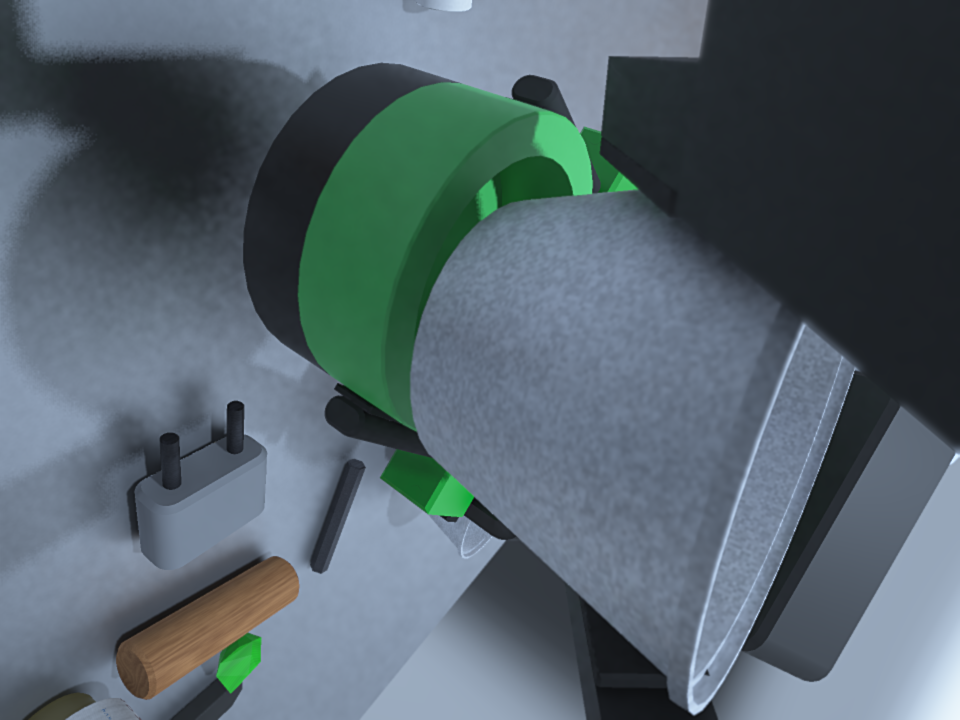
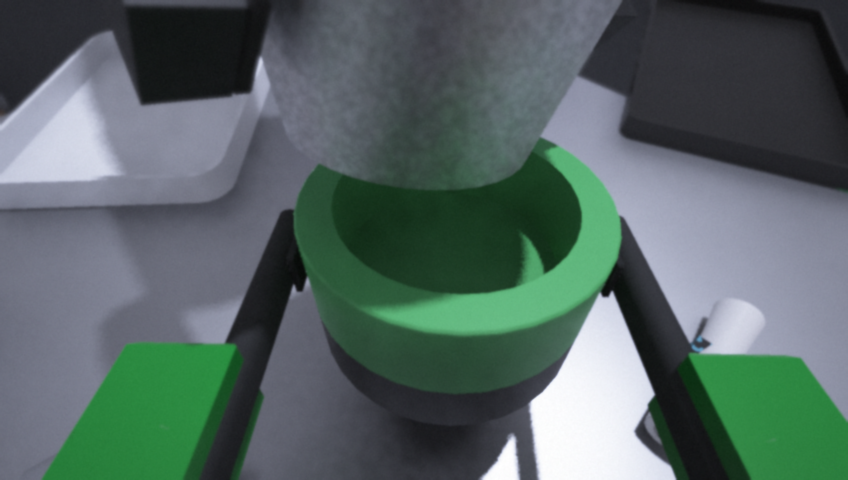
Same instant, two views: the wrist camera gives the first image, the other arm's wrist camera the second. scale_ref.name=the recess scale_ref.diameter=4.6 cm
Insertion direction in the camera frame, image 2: [-0.01, 0.70, 0.71]
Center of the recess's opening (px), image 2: (455, 196)
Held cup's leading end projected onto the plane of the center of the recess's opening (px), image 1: (460, 316)
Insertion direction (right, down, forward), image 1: [-0.78, -0.44, 0.44]
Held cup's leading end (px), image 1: (507, 341)
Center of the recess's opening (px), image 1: (503, 287)
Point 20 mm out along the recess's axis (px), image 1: (601, 334)
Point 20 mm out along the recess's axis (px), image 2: (463, 93)
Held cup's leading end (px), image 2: (409, 127)
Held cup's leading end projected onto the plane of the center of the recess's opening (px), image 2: (410, 170)
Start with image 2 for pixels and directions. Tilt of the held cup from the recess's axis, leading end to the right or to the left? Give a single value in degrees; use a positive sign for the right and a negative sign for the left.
-7
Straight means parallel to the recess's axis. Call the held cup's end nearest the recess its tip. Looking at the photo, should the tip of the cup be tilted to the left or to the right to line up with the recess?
To the right.
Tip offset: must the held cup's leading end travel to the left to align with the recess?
No
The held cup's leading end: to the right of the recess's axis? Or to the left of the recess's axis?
Left
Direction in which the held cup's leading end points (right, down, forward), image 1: [-0.78, -0.29, 0.56]
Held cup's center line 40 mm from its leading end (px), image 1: (770, 431)
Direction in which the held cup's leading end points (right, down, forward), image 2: [-0.13, 0.79, 0.60]
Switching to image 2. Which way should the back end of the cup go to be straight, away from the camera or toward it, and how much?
Toward the camera, 8 degrees.
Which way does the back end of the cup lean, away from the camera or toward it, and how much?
Away from the camera, 8 degrees.
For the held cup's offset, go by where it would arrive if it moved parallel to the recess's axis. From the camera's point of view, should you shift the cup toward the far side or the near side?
The near side
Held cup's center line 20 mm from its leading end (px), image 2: (424, 4)
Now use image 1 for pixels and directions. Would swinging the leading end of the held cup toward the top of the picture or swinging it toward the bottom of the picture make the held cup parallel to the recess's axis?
Up
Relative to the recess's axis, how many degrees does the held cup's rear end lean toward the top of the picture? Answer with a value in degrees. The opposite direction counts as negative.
8
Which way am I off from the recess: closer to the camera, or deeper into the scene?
Closer to the camera.
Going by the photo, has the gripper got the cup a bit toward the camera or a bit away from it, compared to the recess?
A bit toward the camera, 8.7 mm.
